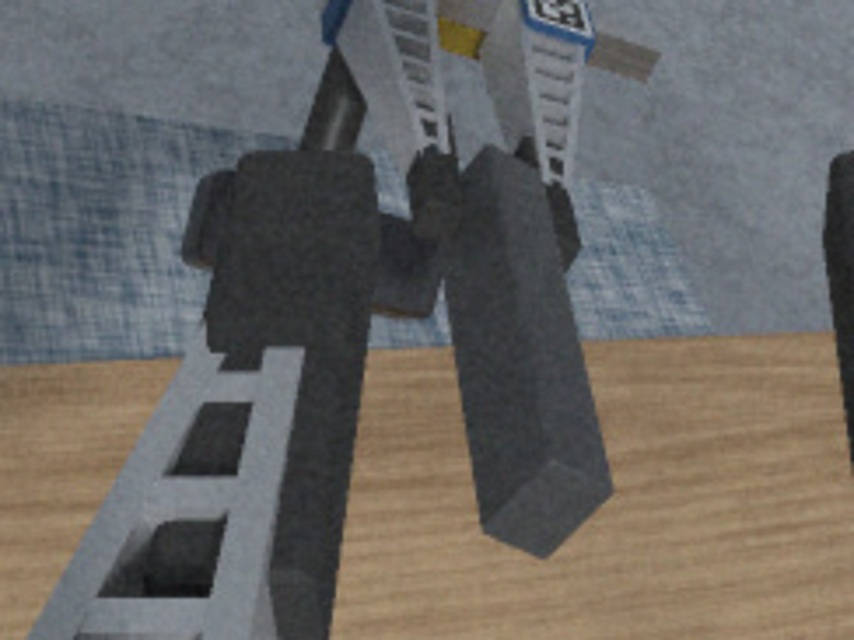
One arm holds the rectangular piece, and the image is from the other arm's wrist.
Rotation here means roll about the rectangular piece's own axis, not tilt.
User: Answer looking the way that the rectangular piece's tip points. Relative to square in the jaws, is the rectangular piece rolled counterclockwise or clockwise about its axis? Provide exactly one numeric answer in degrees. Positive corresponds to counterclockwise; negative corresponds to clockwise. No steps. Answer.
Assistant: 14.3

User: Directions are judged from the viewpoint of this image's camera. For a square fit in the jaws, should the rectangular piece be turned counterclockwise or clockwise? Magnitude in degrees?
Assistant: counterclockwise, 14.3°

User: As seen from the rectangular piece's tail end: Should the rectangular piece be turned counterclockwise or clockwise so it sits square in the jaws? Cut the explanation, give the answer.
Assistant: clockwise
